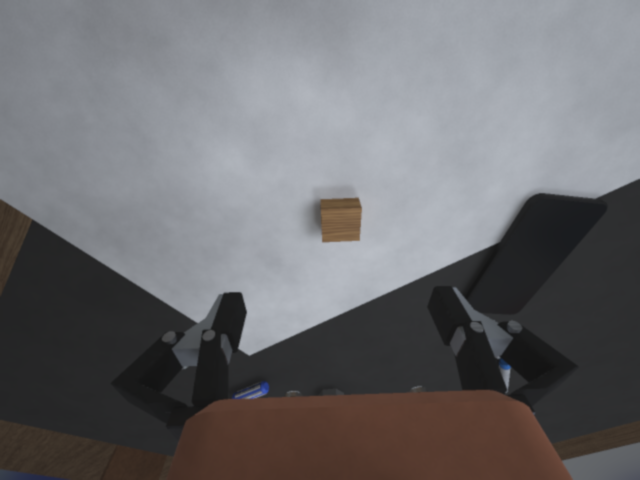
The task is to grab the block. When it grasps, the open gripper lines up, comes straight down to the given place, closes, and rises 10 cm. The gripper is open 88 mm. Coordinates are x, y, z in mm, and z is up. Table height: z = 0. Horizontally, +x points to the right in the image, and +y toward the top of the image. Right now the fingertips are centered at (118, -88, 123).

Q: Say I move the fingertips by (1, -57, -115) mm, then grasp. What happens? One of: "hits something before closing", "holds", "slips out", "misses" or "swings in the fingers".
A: misses

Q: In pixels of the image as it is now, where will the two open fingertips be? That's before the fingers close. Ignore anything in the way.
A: (280, 248) and (372, 246)

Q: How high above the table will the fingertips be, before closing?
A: 8 mm

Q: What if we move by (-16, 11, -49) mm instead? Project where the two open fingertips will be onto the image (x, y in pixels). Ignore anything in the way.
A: (230, 226) and (377, 222)

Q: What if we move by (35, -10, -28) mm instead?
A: (318, 275) and (467, 271)

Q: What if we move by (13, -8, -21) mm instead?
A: (279, 282) and (436, 277)

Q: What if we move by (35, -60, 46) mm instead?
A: (321, 464) and (507, 456)
